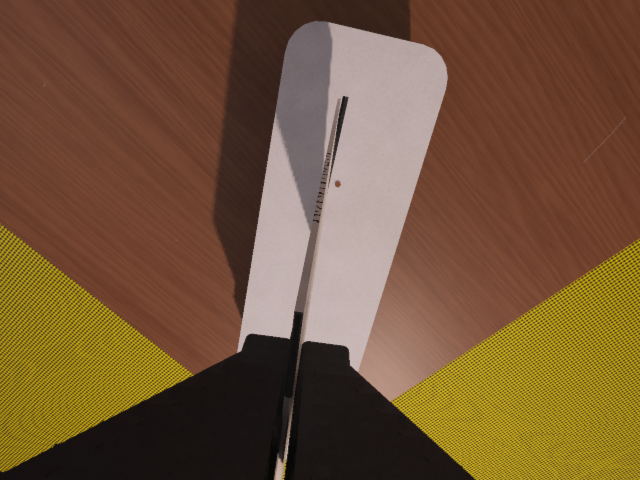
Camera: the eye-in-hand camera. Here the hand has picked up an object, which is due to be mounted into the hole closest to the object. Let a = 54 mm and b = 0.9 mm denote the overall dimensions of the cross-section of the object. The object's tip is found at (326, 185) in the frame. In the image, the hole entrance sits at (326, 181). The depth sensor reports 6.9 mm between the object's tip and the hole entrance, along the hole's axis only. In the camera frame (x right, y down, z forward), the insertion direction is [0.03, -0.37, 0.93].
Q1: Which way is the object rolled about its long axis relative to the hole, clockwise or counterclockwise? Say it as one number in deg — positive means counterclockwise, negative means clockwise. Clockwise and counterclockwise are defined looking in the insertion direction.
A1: 4
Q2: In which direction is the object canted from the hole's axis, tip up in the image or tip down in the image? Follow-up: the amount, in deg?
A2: 11 degrees up
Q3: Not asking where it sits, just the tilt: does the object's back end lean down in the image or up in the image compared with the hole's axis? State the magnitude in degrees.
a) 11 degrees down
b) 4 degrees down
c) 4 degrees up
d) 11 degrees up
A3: a
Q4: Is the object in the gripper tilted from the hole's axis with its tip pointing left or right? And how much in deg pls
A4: 3 degrees right
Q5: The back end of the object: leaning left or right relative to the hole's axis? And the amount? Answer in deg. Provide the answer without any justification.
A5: 3 degrees left
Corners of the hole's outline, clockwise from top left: (342, 97), (348, 98), (313, 254), (308, 253)
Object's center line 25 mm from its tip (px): (319, 225)
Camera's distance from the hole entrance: 13.1 cm
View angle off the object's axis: 25 degrees
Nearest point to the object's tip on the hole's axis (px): (326, 186)
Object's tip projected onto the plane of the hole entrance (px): (327, 180)
